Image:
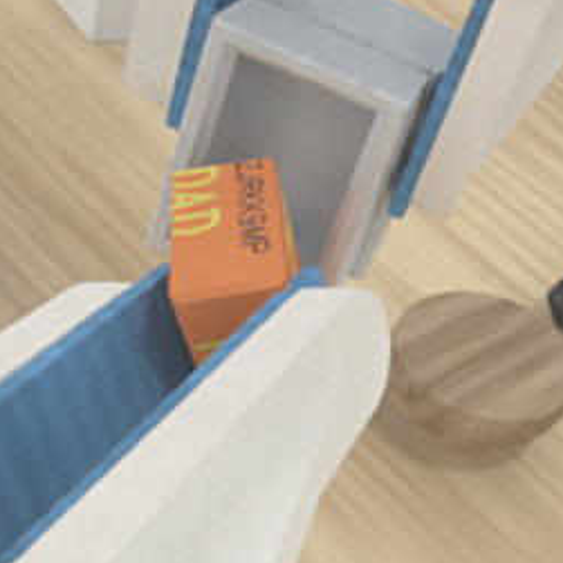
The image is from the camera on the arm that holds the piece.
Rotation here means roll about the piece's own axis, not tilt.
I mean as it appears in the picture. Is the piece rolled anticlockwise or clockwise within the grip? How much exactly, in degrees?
6° clockwise
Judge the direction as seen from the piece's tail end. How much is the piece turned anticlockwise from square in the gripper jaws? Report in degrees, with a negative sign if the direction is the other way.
-6
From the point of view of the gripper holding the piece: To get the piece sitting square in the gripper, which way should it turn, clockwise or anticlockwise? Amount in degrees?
6° anticlockwise
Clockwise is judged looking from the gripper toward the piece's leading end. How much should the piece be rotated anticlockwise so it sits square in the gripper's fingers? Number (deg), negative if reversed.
6
